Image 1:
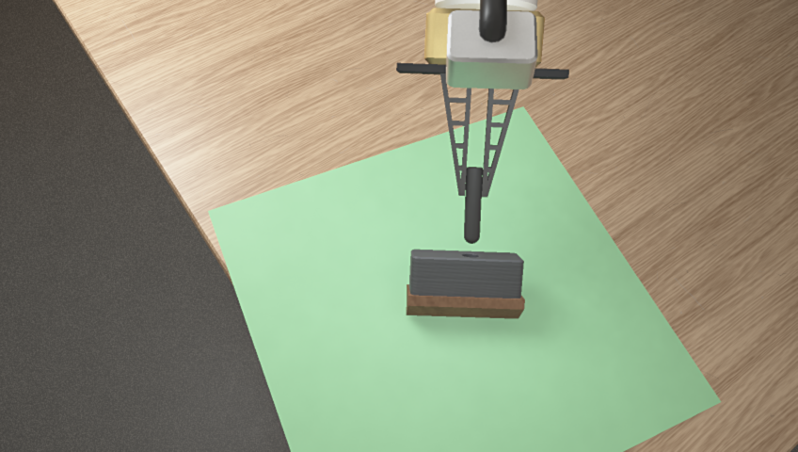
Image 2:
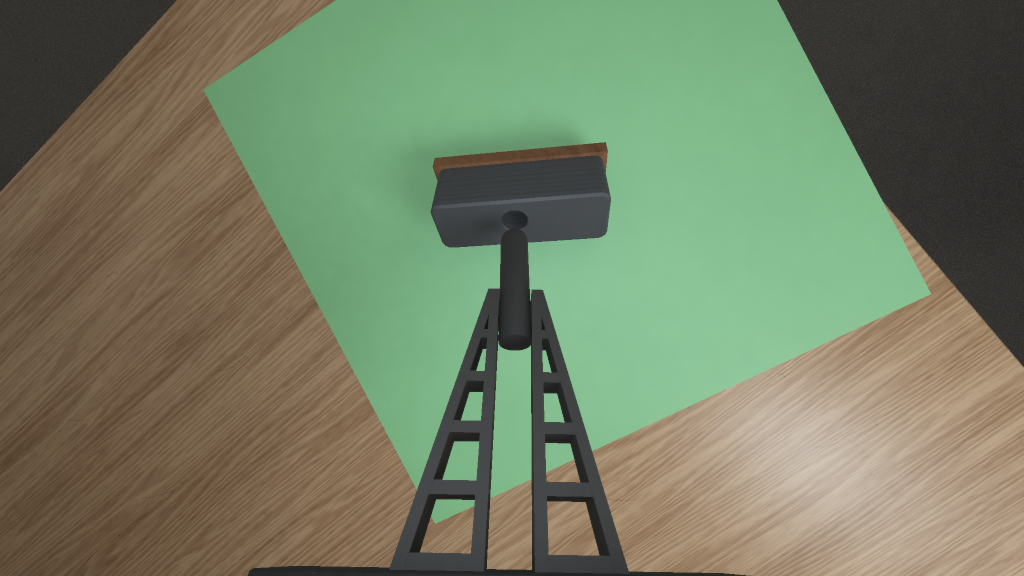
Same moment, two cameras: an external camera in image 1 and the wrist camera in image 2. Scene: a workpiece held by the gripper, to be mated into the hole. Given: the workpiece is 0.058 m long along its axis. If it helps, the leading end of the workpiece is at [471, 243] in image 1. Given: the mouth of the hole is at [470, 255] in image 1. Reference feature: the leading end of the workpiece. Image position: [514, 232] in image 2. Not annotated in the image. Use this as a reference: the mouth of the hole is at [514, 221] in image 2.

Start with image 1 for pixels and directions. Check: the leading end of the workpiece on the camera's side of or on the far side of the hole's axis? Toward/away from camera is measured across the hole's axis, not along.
Camera's side

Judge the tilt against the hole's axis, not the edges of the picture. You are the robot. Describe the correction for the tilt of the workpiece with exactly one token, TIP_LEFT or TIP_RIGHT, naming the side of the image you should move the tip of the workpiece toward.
TIP_LEFT

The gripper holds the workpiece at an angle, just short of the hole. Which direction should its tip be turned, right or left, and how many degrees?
Left, 1.5 degrees

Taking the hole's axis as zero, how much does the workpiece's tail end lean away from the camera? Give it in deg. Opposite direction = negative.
-0.6

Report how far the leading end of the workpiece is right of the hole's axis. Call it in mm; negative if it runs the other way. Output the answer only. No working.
0.2

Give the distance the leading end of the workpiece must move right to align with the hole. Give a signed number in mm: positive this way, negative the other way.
-0.2
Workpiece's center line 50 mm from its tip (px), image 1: [474, 177]
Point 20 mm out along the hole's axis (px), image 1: [472, 229]
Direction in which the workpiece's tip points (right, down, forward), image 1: [-0.02, 0.98, 0.18]
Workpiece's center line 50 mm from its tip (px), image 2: [515, 325]
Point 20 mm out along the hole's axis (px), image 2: [513, 251]
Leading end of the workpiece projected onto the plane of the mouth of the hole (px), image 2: [514, 218]
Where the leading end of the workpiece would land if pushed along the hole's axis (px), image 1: [470, 255]

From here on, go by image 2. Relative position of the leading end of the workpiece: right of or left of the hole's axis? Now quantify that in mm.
Left, 0.1 mm
